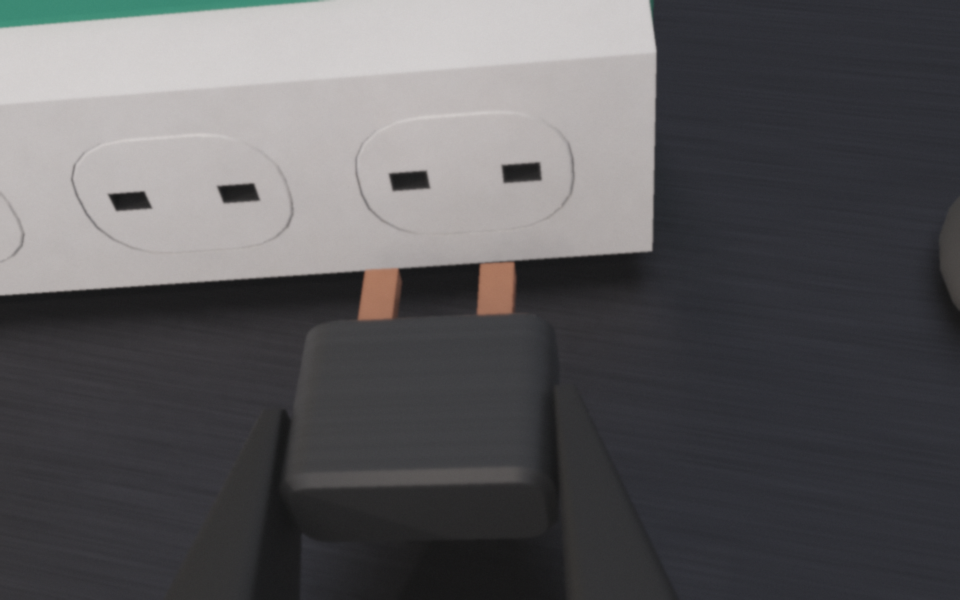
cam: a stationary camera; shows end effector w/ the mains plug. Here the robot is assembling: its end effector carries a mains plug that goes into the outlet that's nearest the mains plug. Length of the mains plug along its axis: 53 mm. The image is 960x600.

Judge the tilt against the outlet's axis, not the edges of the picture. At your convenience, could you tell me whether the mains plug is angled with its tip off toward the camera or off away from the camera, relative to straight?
Away

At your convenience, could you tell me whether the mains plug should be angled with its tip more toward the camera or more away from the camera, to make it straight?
Toward

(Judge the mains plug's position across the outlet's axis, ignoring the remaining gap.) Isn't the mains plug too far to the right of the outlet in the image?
No

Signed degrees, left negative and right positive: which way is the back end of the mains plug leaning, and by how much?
-3°

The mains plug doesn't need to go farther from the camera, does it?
No, it doesn't.

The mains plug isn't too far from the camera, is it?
Yes, it is.
